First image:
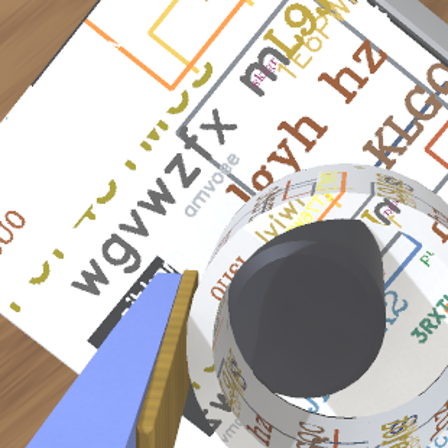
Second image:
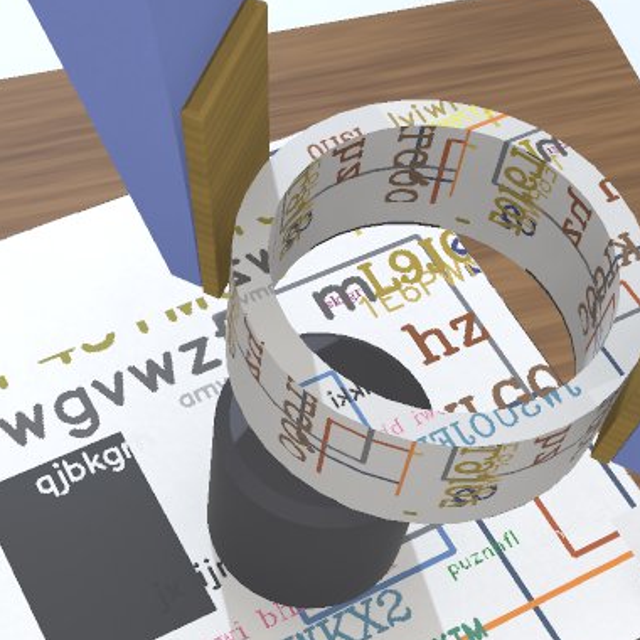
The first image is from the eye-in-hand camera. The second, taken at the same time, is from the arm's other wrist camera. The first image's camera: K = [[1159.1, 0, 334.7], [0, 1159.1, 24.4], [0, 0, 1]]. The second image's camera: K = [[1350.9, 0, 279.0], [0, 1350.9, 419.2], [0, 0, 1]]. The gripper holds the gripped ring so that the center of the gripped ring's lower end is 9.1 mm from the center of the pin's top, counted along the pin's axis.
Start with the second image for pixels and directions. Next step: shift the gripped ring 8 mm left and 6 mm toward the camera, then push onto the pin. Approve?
Yes. It's already straight, so go ahead.
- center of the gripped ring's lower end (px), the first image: x=346, y=303
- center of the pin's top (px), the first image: x=303, y=324
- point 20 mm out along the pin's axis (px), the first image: x=296, y=378
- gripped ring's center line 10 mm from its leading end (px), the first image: x=345, y=328
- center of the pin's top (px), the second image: x=327, y=419
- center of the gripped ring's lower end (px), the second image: x=417, y=351
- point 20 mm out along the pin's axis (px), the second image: x=349, y=320
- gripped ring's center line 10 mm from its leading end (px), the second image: x=433, y=298
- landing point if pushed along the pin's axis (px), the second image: x=403, y=394
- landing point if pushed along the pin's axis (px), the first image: x=347, y=282
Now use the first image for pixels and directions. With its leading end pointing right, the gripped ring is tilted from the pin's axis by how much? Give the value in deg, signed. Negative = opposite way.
0
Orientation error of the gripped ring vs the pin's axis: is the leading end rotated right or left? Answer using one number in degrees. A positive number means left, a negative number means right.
0
